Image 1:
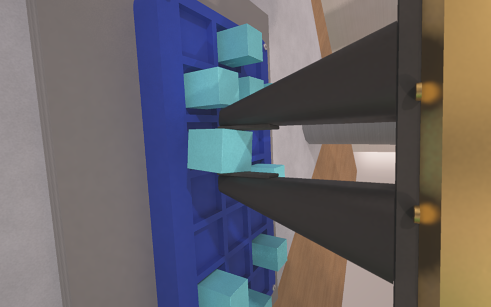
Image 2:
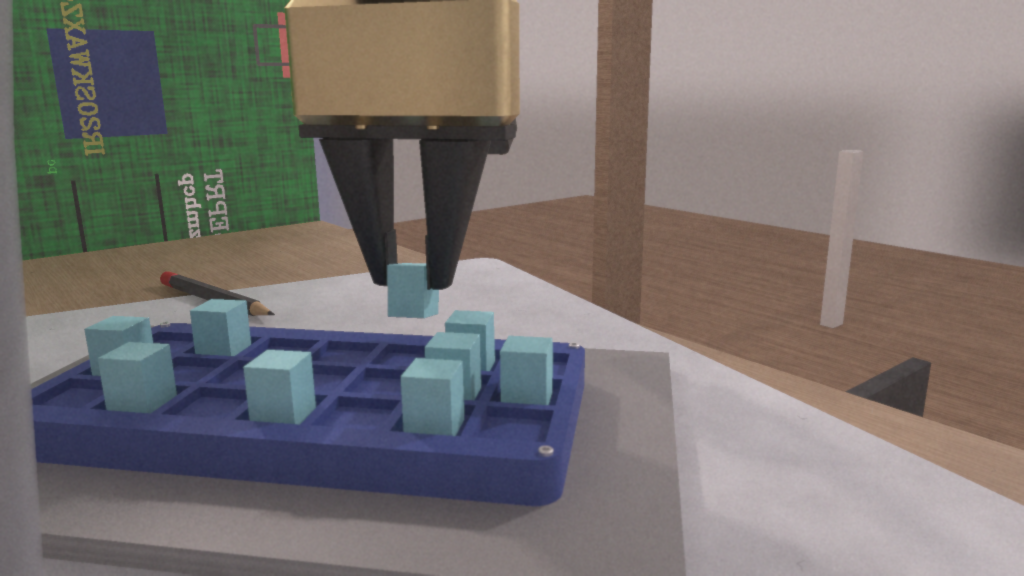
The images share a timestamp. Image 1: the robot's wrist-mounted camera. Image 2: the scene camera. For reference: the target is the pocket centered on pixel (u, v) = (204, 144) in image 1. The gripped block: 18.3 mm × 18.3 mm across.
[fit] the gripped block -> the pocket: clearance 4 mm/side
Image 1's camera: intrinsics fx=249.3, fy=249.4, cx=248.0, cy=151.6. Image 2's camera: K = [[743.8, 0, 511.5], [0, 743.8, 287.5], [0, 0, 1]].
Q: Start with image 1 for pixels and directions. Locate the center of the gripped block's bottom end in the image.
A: (203, 149)

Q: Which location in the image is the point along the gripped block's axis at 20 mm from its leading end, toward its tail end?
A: (231, 150)

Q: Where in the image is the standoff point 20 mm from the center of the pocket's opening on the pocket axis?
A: (232, 144)

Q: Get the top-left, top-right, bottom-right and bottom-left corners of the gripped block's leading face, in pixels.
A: (188, 129), (218, 132), (216, 166), (187, 168)

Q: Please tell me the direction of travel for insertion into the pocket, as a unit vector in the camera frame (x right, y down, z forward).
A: [-0.85, -0.01, 0.52]

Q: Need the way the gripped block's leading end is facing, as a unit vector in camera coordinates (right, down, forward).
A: [-0.74, -0.05, 0.67]

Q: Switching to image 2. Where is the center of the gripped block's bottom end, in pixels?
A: (413, 315)

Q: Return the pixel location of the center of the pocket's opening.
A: (406, 355)

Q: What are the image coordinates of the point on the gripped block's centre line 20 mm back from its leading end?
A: (413, 273)

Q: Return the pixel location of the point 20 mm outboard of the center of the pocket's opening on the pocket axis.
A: (404, 313)

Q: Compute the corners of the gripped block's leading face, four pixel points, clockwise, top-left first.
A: (387, 316), (403, 312), (438, 314), (424, 318)

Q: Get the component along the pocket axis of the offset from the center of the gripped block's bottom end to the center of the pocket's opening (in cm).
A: 1.37 cm

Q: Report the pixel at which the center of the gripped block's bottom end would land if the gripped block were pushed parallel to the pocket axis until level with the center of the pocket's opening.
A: (414, 342)

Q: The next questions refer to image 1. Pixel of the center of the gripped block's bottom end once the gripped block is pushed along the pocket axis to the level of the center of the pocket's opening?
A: (183, 149)

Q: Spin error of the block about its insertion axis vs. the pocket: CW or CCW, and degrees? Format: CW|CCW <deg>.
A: CW 6

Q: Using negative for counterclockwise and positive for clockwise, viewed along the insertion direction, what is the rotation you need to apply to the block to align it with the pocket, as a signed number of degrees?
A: -6°

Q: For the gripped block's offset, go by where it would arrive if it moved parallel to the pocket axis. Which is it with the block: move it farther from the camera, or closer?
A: Move it farther from the camera, 16.5 mm.

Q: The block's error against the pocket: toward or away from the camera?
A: Toward

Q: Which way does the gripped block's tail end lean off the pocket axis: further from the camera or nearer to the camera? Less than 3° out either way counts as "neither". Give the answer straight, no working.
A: nearer

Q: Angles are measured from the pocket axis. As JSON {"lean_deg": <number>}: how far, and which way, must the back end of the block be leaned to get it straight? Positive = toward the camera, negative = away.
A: {"lean_deg": -11}

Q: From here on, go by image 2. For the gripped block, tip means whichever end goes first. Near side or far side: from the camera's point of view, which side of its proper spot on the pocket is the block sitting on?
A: Far side

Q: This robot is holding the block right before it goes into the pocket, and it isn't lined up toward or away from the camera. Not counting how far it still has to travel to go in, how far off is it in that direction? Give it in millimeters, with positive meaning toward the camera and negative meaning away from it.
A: -16.1 mm
